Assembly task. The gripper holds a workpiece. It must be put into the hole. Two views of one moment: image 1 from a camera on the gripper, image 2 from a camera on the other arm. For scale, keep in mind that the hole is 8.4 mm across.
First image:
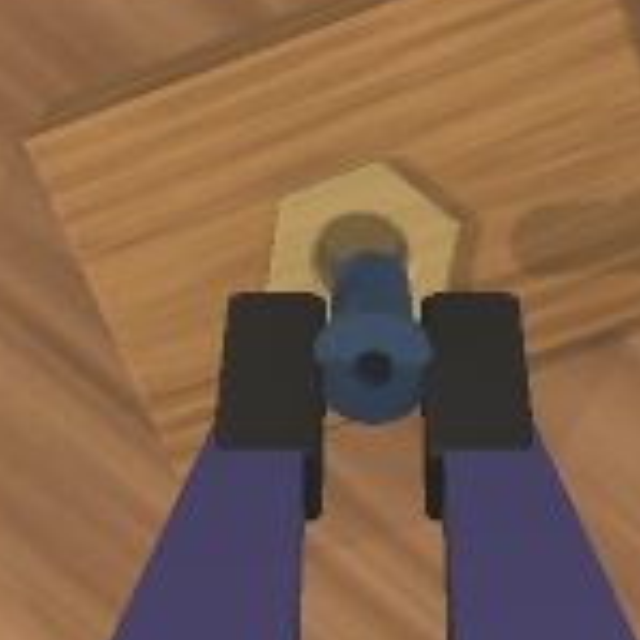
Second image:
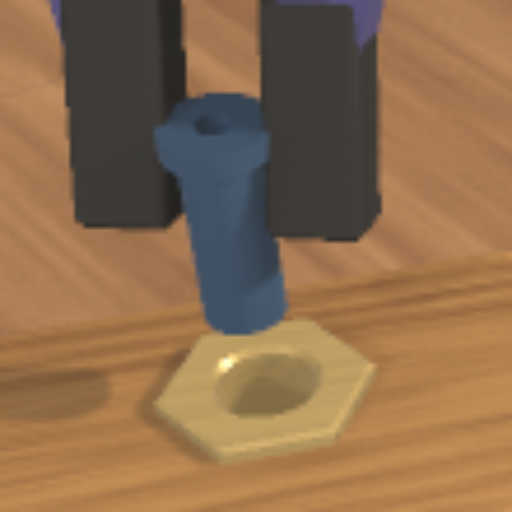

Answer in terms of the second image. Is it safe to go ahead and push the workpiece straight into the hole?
Yes. It's lined up and straight, so slide it straight in.
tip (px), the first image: [370, 289]
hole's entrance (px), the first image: [362, 261]
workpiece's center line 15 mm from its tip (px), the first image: [373, 356]
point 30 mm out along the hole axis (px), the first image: [366, 398]
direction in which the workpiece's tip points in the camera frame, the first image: [-0.01, -0.36, 0.93]
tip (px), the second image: [245, 309]
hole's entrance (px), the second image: [265, 380]
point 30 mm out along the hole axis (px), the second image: [212, 63]
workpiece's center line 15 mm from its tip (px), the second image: [219, 152]
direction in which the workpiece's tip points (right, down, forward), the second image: [0.03, 0.78, 0.63]
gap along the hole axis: 7.3 mm
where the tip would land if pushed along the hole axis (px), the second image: [257, 380]
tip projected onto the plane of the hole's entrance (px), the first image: [369, 261]

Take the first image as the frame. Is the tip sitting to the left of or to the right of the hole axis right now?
right

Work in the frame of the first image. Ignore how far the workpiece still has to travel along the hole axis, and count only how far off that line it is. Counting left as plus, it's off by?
-0.6 mm
